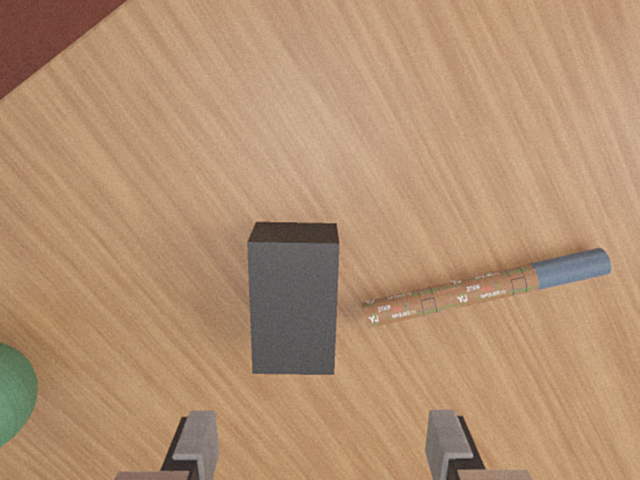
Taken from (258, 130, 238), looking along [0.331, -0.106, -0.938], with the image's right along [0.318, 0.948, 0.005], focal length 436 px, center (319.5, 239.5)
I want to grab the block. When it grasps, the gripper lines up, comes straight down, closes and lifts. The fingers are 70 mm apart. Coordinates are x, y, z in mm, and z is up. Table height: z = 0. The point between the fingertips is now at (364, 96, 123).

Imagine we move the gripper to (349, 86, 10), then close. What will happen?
It's held firmly, and lifts cleanly.
